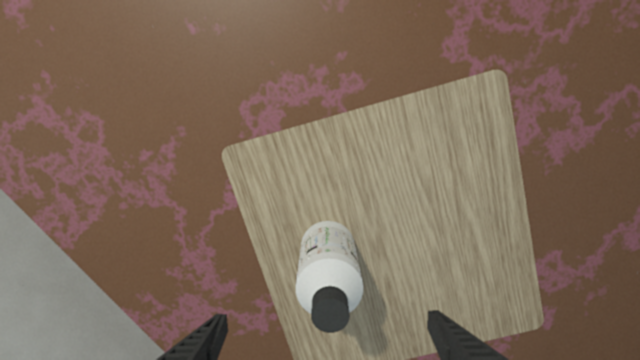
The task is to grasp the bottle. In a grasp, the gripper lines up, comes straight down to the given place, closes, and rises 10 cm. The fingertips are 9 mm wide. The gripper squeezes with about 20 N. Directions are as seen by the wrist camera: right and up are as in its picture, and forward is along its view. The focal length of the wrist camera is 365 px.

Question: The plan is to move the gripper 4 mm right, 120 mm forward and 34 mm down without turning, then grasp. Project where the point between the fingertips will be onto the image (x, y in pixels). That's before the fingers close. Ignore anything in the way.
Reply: [329, 305]

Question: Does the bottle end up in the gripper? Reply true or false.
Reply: true
